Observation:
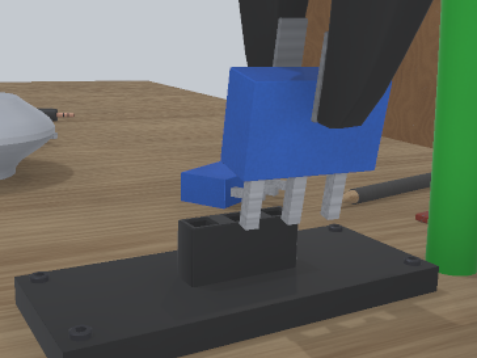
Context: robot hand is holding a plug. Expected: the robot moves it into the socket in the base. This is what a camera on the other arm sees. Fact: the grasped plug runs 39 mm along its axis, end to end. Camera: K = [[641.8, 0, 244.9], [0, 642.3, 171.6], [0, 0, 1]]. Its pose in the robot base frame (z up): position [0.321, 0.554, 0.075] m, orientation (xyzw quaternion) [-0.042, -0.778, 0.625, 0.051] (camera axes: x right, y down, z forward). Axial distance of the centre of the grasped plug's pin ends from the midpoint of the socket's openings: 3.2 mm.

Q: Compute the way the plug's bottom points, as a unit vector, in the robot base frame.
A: [0.06, -0.17, -0.98]
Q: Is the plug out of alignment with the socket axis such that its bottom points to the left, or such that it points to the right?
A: Left
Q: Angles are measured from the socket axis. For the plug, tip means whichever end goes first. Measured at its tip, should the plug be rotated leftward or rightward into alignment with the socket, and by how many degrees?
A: Rightward, 5°
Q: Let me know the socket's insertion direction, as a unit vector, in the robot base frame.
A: [0.00, 0.00, -1.00]
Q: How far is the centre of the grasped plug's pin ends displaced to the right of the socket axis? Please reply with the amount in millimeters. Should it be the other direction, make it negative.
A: 13.6
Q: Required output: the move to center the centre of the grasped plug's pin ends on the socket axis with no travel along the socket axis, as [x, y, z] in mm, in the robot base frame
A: [11.1, -15.5, 0.0]
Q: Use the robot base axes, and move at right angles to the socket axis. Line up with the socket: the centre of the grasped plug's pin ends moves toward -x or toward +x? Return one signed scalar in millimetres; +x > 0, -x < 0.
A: 11.1
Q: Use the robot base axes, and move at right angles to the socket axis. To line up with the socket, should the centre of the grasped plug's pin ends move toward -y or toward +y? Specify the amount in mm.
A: -y, 15.5 mm
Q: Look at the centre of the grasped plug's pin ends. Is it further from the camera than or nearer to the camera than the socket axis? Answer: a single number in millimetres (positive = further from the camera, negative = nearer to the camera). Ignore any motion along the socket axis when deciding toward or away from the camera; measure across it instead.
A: -13.4
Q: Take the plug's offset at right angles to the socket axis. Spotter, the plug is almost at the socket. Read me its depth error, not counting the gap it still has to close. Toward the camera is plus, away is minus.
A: +13.4 mm
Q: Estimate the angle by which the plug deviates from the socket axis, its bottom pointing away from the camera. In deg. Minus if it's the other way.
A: 9
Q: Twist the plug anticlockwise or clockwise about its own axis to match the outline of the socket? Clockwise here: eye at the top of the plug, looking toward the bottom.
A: Anticlockwise
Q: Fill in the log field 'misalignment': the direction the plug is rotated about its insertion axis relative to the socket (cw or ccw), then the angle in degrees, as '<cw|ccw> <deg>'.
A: cw 4
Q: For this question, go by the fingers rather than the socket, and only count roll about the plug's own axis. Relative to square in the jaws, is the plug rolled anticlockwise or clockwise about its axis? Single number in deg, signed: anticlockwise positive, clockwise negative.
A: -11
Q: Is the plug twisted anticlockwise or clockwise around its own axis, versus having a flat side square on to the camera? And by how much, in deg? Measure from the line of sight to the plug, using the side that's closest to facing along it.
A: Anticlockwise, 33°
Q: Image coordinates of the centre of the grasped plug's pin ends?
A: [290, 221]
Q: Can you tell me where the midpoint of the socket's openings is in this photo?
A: [239, 216]
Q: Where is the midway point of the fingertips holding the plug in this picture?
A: [303, 110]
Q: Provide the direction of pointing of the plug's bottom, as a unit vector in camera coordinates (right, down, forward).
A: [-0.11, 0.92, 0.37]
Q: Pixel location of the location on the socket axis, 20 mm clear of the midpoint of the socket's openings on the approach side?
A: [241, 145]
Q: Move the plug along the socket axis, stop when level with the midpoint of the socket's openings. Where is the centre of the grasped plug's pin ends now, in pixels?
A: [289, 232]
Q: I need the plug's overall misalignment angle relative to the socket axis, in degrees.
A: 11°
